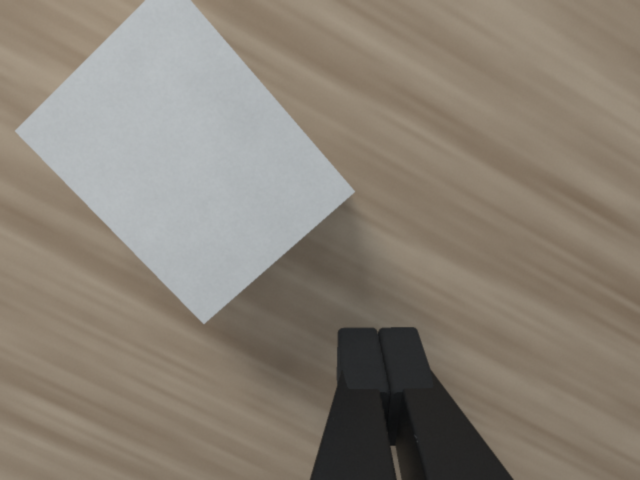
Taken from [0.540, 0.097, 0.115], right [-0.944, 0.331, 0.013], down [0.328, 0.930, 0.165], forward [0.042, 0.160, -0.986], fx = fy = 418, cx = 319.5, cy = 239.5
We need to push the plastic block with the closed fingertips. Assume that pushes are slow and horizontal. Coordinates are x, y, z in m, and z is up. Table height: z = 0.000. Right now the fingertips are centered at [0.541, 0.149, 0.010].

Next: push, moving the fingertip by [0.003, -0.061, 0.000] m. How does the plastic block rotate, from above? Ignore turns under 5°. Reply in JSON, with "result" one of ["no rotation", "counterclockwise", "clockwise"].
{"result": "counterclockwise"}

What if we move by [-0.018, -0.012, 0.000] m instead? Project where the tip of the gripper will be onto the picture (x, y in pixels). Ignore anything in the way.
[425, 290]

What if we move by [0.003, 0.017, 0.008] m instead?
[388, 430]
